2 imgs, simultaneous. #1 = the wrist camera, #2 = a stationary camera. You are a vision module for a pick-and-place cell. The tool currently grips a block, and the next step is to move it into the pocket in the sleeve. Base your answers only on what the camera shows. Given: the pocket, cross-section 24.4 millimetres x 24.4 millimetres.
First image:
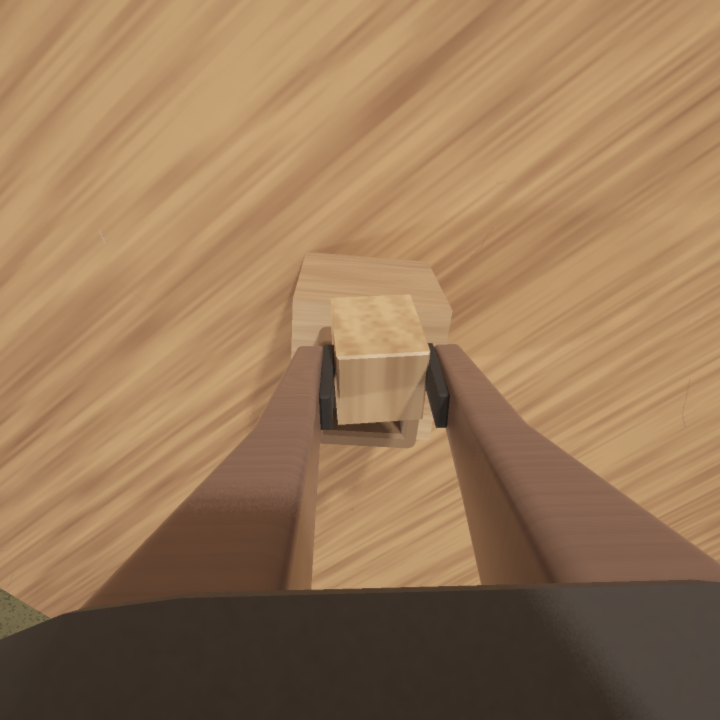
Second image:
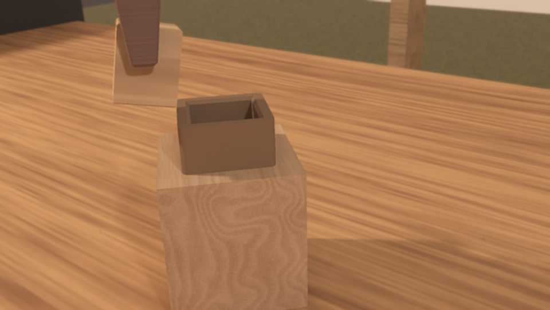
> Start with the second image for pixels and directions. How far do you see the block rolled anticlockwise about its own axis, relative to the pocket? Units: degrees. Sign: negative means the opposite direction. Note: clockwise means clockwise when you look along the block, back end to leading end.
5
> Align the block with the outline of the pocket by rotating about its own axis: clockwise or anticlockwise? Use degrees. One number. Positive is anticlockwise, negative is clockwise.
-5
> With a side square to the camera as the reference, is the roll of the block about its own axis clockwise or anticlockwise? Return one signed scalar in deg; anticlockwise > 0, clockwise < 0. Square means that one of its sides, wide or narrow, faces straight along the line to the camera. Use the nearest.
4
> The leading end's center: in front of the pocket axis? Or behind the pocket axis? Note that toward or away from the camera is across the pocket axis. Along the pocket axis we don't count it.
in front
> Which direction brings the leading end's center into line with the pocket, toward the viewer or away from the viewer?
away
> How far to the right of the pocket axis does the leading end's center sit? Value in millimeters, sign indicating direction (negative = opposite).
-28.0
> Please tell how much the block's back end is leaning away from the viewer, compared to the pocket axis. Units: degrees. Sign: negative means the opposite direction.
5
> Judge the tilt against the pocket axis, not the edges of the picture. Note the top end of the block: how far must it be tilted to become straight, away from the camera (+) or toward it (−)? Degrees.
-5°
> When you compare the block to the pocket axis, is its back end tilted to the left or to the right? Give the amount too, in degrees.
10° right
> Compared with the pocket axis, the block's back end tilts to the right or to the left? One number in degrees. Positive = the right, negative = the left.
10
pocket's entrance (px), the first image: [368, 401]
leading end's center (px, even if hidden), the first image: [369, 328]
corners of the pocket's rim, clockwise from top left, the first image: [331, 365], [411, 370], [401, 436], [326, 431]
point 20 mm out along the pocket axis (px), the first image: [370, 440]
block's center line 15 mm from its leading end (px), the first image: [376, 361]
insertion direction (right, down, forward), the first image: [-0.03, -0.45, 0.89]
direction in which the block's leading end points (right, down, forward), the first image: [-0.11, -0.60, 0.79]
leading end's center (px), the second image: [143, 99]
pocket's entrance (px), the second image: [222, 109]
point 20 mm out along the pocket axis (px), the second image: [219, 55]
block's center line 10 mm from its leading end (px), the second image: [145, 71]
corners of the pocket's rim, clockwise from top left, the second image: [188, 101], [251, 96], [260, 116], [190, 122]
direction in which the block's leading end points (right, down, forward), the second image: [-0.13, 0.95, 0.28]
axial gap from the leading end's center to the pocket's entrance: 6.8 mm
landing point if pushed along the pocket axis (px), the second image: [145, 117]
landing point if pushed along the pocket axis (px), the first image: [368, 318]
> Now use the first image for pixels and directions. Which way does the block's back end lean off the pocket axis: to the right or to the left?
right
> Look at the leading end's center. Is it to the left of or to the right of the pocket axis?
right
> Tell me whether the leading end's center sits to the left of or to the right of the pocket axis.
right
